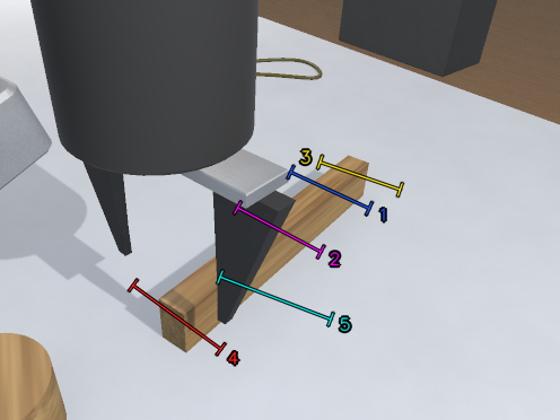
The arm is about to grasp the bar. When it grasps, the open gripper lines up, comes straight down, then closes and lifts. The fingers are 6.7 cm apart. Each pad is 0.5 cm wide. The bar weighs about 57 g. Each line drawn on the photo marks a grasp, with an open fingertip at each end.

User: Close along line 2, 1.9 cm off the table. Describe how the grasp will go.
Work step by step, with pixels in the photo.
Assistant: Open fingertips: (237, 207) and (320, 251)
Way in: clear.
The fingers overlap it by 1.0 cm from their tips.
Width at the pads: 1.7 cm
Once gripped, the pads press on it head-on.
Weight: about 57 g
Center of mass: (281, 236), 0.1 cm horizontally from the middle of where it's gripped
The pads can hold that.
Answer: It's held firmly, and lifts cleanly.
